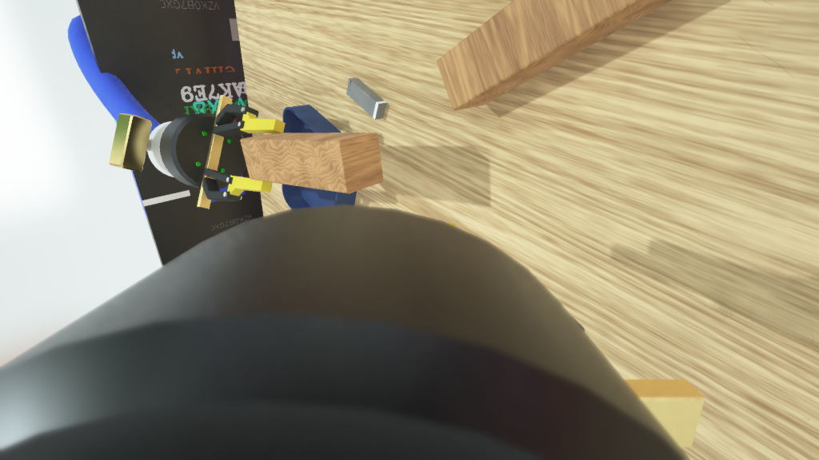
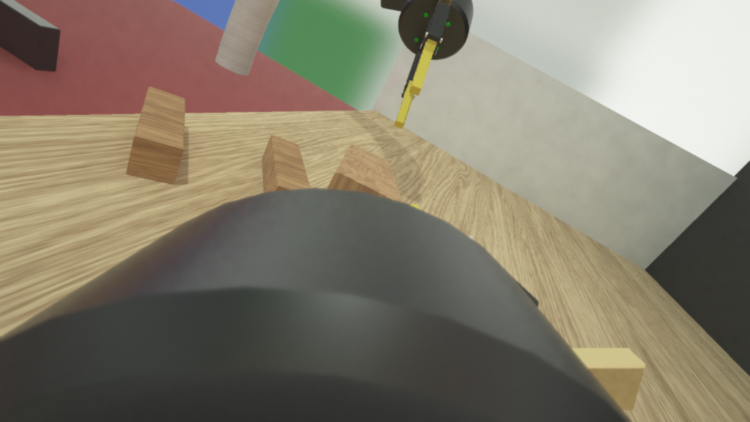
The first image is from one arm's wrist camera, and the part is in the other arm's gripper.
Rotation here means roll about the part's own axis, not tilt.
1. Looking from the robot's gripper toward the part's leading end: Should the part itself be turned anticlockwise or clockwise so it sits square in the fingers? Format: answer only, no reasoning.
Anticlockwise

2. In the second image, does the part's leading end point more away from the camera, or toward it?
Away

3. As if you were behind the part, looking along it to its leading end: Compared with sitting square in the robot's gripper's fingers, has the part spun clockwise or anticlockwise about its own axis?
Clockwise

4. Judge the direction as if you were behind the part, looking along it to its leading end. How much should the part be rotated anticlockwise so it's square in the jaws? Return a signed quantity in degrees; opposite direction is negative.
27
